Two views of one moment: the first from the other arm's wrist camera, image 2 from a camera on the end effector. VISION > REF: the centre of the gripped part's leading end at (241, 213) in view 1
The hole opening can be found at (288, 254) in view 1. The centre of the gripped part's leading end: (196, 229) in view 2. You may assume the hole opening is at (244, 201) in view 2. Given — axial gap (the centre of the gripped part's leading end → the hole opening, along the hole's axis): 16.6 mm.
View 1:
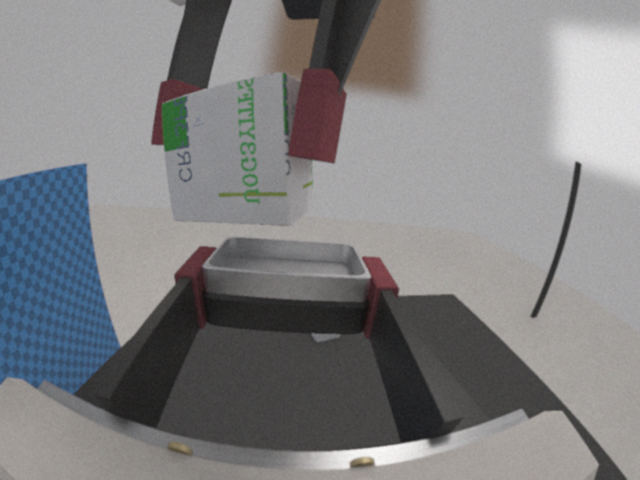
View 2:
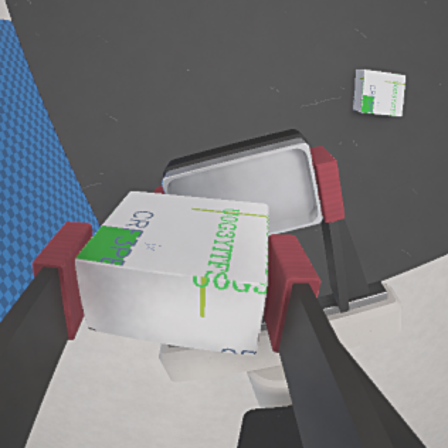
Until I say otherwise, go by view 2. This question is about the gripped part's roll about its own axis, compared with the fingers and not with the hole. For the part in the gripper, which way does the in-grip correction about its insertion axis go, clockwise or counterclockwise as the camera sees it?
clockwise

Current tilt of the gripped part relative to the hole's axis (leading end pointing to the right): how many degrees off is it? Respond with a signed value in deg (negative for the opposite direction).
+6

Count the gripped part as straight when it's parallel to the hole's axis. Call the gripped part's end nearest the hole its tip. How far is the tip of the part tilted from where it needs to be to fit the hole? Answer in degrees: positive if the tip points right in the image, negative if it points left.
+6°

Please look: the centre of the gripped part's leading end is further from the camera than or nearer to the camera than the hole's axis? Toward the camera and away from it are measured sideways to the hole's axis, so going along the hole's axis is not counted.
Further

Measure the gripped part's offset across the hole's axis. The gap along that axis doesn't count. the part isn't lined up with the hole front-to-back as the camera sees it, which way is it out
back, away from the camera

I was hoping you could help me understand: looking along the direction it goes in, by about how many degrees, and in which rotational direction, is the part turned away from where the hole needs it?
18° clockwise

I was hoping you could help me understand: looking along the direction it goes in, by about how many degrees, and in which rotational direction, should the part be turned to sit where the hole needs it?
18° counterclockwise

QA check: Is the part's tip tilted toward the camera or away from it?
The tip is tilted 4° toward the camera.

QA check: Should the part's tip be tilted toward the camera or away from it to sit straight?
The tip should be tilted 4° away from the camera.

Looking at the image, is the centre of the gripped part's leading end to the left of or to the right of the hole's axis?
Left

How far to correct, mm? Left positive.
-19.3 mm
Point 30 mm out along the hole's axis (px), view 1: (292, 183)
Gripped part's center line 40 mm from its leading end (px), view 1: (234, 115)
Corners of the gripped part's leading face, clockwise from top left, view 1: (173, 221), (211, 205), (313, 206), (290, 226)
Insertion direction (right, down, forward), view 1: [-0.09, 0.95, 0.31]
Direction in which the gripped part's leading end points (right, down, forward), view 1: [0.03, 0.94, 0.35]
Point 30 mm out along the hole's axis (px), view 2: (247, 232)
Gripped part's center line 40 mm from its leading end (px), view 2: (173, 291)
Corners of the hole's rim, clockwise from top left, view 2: (164, 181), (305, 145), (319, 220), (188, 252)
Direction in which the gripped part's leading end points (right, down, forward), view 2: [0.12, -0.43, 0.90]
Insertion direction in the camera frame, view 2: [0.02, -0.38, 0.93]
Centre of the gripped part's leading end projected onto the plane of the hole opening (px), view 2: (199, 212)
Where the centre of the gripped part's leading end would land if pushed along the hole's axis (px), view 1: (241, 251)
